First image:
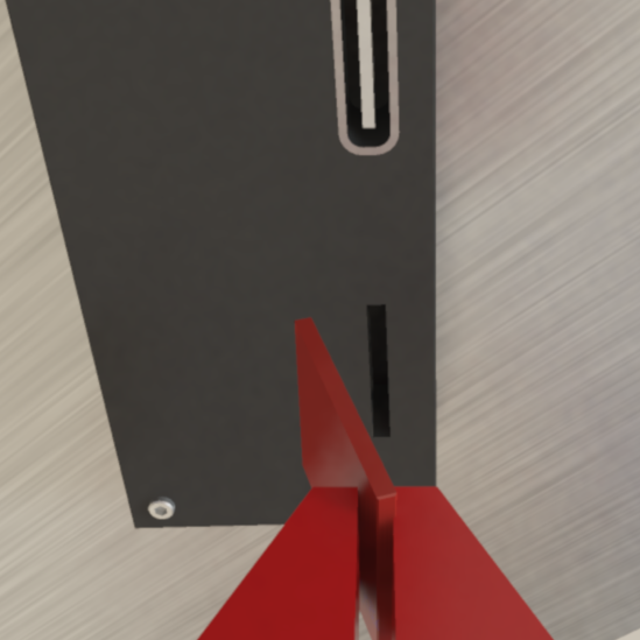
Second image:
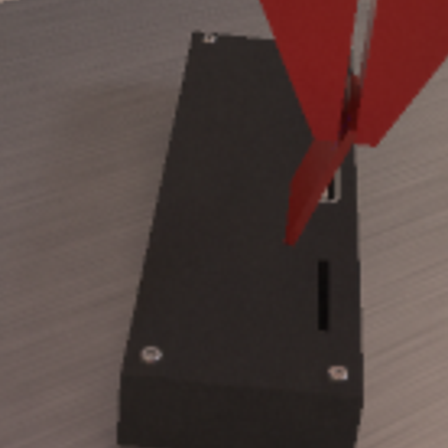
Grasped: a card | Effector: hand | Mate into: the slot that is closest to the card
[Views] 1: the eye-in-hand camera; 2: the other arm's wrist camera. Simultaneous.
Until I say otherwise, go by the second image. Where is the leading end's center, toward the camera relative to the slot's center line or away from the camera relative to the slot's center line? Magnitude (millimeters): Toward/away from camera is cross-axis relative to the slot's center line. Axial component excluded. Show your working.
The second image: leading end at (291, 212), slot at (324, 294)
The first image: leading end at (306, 394), slot at (379, 374)
Let g be the gap along the axis, d the offset away from the second image's camera, and s the offset to the right in the second image
s ≈ -9.8 mm
In the second image it looks 16.5 mm out along the axis: 0.78 g + 0.63 d + 0.01 s = 16.5
In the first image it looks 2.5 mm out along the axis: 0.62 g - 0.78 d + 0.03 s = 2.5
Solving: g = 14.7 mm, d = 8.1 mm
=> away, 8.1 mm
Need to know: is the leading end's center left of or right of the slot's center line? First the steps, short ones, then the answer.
Leading end at (291, 212), slot at (324, 294)
Gap along the axis ≈ 14.9 mm
Pushed straight in, it lands at (285, 265)
Its miss has a component of 42.9 px left
Scale that way ≈ 4.38 px/mm
Offset = 42.9 / 4.38 = 9.8 mm
=> left
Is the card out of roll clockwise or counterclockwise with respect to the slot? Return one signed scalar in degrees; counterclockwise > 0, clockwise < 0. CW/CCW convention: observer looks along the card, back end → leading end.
-2
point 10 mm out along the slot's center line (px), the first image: (379, 419)
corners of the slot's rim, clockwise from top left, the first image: (366, 304), (385, 304), (390, 436), (372, 437)
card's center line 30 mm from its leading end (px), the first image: (380, 564)
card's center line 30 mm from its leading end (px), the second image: (350, 109)
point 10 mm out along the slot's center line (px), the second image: (329, 258)
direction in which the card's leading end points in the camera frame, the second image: [-0.42, 0.78, 0.47]
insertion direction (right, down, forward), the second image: [-0.11, 0.86, 0.50]
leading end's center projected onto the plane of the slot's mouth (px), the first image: (312, 326)
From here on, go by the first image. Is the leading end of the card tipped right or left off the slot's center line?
left
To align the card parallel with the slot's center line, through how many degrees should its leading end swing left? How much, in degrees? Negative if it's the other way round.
-18
